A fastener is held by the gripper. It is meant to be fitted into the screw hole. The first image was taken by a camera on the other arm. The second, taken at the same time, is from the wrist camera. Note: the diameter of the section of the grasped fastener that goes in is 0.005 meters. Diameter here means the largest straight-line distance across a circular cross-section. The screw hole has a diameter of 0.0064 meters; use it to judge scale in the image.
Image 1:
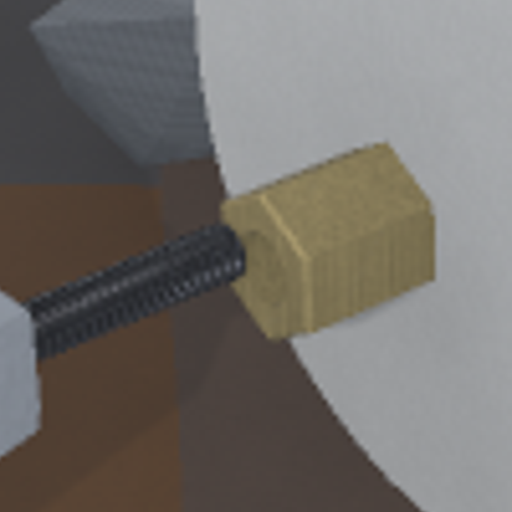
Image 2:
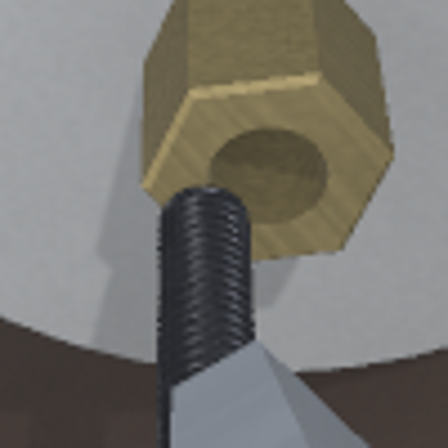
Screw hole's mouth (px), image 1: (263, 268)
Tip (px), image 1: (230, 249)
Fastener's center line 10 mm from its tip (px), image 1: (123, 293)
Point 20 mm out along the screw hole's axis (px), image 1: (43, 361)
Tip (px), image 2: (204, 219)
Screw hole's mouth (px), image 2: (268, 177)
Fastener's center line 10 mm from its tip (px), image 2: (206, 339)
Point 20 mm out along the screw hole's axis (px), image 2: (284, 433)
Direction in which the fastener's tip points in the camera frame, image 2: [0.00, -0.40, 0.92]
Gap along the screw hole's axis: 0 mm
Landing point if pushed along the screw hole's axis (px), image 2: (204, 217)
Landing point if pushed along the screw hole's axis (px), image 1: (232, 248)
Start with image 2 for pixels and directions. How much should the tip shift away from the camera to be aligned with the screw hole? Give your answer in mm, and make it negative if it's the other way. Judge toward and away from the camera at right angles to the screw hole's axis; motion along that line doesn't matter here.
-3
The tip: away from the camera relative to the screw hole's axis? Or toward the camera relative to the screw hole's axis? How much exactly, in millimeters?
3 mm away
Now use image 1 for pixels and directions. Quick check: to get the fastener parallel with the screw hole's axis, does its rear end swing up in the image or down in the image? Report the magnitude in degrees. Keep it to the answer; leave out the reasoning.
0.0°
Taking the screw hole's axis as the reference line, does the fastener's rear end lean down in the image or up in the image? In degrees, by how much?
0.0°
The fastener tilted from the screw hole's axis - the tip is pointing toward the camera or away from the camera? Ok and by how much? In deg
0.1° toward
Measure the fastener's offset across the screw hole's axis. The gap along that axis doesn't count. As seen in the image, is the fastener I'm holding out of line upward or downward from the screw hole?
upward
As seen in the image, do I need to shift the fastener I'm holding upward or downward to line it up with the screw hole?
downward
